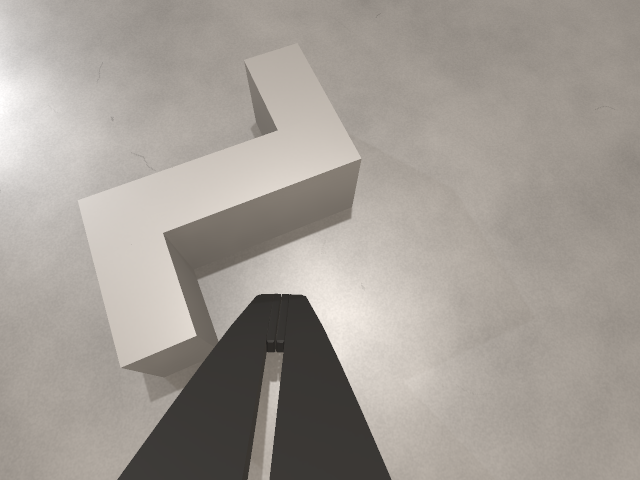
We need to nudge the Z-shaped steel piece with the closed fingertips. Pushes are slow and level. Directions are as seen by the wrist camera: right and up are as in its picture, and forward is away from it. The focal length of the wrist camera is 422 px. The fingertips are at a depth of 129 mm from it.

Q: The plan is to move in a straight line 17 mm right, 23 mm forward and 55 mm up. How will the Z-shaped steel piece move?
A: It slides, and turns counterclockwise by about 20° (seen from above).

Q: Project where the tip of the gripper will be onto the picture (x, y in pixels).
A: (335, 136)

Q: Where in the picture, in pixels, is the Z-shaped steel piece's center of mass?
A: (233, 204)

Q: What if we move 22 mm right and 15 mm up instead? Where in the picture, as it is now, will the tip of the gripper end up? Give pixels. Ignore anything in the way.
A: (354, 248)
